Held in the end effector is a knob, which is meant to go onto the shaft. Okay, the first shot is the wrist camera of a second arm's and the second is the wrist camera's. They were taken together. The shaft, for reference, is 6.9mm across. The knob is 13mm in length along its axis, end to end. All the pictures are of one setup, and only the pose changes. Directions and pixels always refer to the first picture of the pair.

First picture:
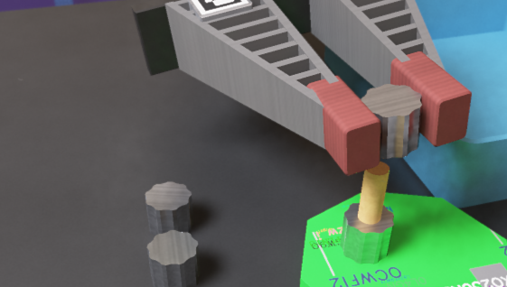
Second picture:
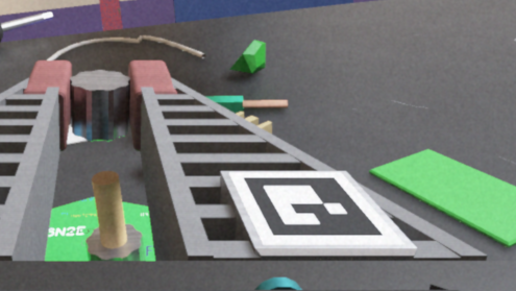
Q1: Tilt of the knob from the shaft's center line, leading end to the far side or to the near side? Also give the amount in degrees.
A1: far side, 4°
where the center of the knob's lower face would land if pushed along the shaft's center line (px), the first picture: (383, 176)
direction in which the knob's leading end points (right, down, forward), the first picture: [0.11, 0.73, 0.67]

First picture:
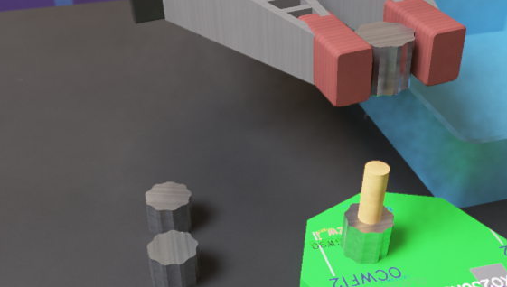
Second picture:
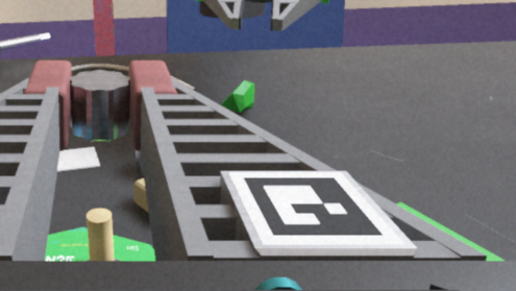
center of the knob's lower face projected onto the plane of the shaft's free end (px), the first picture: (367, 164)
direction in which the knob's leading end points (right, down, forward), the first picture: [0.05, 0.77, 0.64]

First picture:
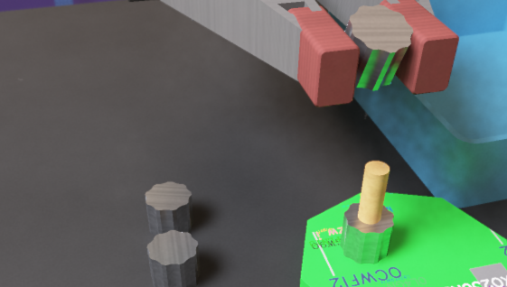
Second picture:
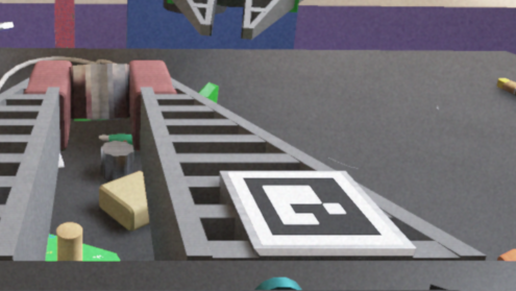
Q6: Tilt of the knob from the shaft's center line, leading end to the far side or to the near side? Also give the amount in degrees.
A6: far side, 18°
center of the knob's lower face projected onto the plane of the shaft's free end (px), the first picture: (350, 171)
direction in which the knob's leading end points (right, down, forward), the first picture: [-0.15, 0.50, 0.85]

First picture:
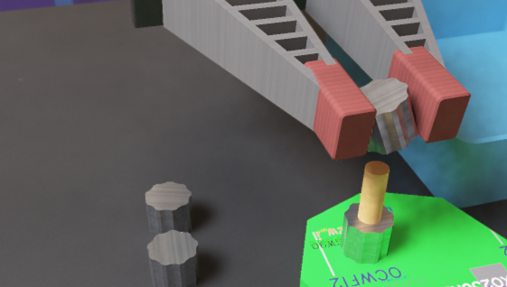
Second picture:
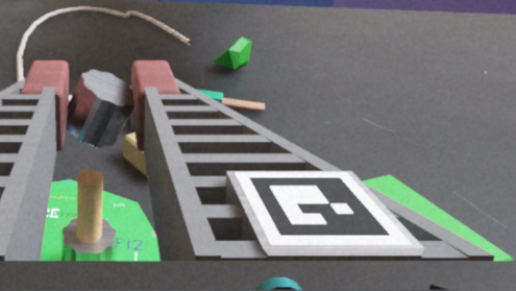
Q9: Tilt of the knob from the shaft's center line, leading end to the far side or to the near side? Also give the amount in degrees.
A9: far side, 10°
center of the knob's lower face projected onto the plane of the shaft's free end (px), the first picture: (383, 173)
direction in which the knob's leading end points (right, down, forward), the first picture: [0.36, 0.66, 0.66]
